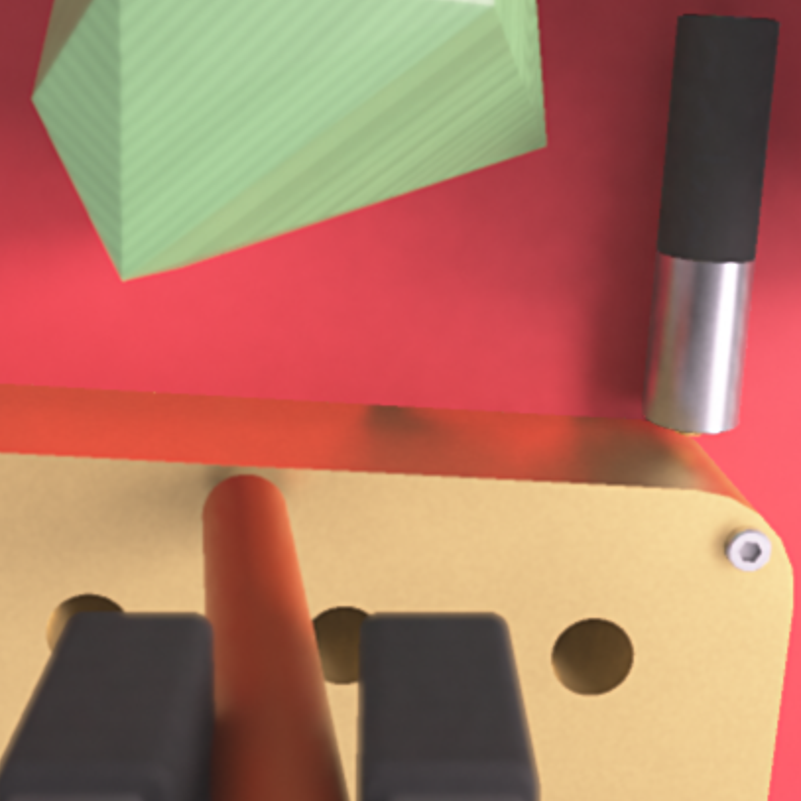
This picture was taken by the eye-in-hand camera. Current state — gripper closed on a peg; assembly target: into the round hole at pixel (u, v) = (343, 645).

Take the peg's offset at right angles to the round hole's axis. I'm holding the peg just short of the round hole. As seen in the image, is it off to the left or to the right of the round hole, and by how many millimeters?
To the left, 9.8 mm
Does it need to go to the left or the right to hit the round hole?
right
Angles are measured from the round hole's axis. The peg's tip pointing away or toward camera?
away
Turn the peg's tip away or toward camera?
toward
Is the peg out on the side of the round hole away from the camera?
No
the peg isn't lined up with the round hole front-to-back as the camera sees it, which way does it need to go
back, away from the camera
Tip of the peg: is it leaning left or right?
Left.
